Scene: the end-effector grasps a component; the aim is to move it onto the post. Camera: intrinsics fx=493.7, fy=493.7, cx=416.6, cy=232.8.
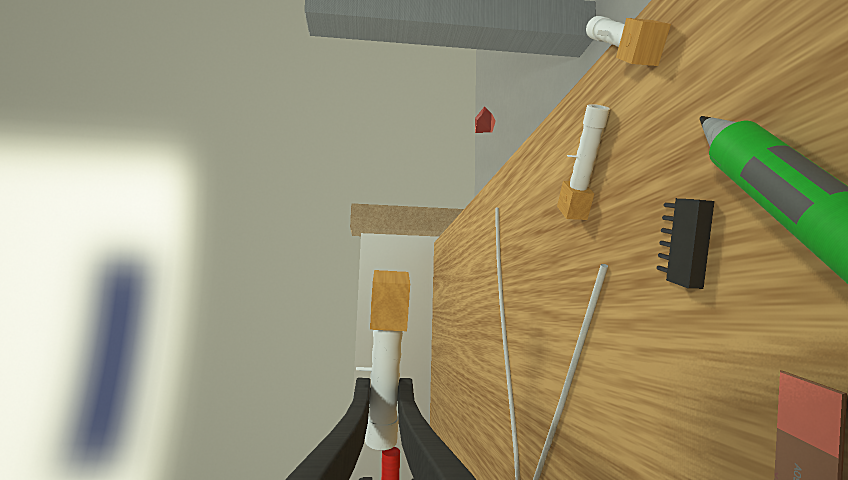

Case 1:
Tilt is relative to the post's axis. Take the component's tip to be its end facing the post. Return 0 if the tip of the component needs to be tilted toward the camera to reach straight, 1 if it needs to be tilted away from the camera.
0
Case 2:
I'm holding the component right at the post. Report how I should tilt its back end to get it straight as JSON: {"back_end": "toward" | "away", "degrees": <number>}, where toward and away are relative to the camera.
{"back_end": "away", "degrees": 2}
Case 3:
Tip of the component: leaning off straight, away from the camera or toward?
Away
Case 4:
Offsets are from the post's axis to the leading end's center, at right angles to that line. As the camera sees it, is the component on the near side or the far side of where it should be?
the far side
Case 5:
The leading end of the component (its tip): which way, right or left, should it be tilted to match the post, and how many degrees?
Right, 2°
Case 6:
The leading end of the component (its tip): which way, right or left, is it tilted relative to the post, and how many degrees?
Left, 2°
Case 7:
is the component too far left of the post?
yes
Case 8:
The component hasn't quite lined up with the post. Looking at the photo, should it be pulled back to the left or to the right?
It should be pulled back to the right.
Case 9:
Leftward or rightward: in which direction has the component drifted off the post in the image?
Leftward
